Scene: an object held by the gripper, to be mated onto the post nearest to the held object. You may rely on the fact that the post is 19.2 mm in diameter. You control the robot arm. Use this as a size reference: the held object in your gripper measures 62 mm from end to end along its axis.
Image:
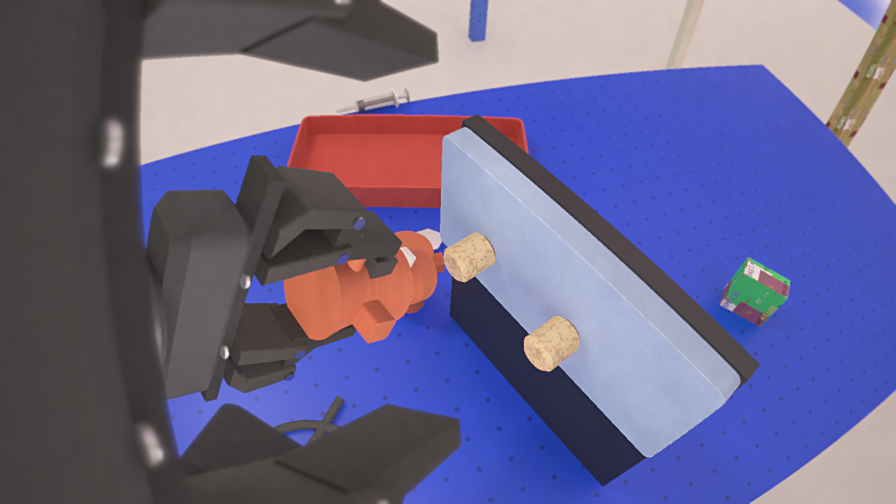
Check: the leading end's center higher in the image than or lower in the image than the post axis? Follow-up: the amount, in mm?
higher, 5.9 mm

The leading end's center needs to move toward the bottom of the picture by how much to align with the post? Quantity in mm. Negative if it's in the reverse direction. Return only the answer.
5.9

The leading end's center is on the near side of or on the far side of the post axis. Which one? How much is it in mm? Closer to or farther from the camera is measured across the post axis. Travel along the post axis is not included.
near side, 3.1 mm

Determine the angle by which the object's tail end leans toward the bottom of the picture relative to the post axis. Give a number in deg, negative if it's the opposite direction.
-14

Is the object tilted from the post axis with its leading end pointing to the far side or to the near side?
far side

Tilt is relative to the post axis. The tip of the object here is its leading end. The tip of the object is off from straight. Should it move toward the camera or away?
toward

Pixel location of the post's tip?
(452, 267)

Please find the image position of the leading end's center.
(417, 274)

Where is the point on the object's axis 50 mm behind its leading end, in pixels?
(334, 288)

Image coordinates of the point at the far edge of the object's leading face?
(399, 281)

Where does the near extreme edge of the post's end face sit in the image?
(457, 264)

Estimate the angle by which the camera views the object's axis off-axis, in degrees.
43 degrees

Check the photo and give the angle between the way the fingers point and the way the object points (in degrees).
0 degrees

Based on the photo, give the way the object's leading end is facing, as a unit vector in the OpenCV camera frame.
[0.62, -0.08, 0.78]

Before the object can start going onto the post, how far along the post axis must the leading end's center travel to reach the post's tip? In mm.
18.7 mm

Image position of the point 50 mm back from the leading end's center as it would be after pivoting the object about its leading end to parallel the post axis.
(326, 328)

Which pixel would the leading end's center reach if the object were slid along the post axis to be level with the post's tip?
(448, 255)

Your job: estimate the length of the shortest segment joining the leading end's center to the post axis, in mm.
6.7 mm
